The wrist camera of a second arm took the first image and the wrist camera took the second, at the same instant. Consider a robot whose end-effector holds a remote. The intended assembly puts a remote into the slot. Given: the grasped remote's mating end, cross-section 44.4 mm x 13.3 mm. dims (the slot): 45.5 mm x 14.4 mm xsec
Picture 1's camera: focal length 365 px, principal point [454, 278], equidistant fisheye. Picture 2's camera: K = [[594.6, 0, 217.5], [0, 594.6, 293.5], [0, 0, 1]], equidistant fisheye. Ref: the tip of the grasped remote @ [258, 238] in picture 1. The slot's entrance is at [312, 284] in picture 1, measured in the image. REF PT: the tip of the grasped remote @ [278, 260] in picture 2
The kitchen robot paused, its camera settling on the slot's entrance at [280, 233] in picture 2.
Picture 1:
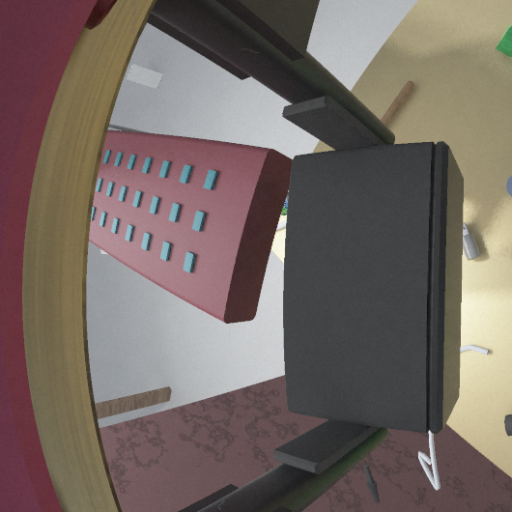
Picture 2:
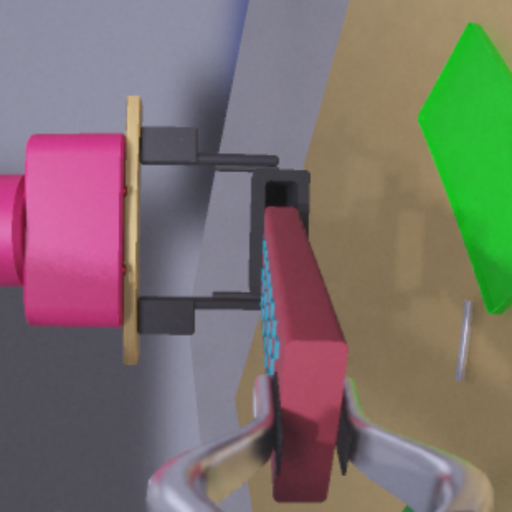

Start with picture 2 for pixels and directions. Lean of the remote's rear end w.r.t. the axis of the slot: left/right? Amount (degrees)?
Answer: left, 1°

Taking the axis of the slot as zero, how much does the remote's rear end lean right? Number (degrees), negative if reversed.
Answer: -1

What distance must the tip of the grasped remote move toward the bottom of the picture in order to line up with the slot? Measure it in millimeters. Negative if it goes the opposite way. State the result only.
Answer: -11.0

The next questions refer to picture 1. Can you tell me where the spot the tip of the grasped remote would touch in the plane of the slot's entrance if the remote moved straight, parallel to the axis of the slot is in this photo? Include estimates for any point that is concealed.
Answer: [310, 236]

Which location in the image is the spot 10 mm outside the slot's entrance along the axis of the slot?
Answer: [278, 283]

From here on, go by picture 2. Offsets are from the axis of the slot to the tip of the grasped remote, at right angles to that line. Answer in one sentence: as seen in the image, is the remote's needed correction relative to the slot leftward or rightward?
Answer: Its needed correction is rightward.

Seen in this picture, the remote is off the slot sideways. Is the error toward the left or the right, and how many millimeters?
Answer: Toward the left, 1.9 mm

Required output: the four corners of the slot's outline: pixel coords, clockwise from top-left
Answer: [265, 180], [298, 181], [295, 285], [262, 284]

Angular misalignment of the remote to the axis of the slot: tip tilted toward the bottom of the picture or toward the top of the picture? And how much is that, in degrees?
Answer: up, 16°

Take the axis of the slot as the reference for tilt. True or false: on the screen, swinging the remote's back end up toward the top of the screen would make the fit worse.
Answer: False

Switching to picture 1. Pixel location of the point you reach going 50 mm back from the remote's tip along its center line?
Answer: [157, 204]

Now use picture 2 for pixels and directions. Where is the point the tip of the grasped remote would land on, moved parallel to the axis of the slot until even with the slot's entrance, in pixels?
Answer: [276, 258]

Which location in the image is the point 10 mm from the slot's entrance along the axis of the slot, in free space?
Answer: [282, 233]

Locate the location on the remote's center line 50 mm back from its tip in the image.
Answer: [287, 308]

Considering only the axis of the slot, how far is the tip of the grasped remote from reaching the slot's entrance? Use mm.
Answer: 16.0 mm

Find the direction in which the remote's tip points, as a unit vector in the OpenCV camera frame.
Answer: [0.04, -0.37, 0.93]

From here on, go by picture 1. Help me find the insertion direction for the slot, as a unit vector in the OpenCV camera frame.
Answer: [0.99, 0.02, -0.15]
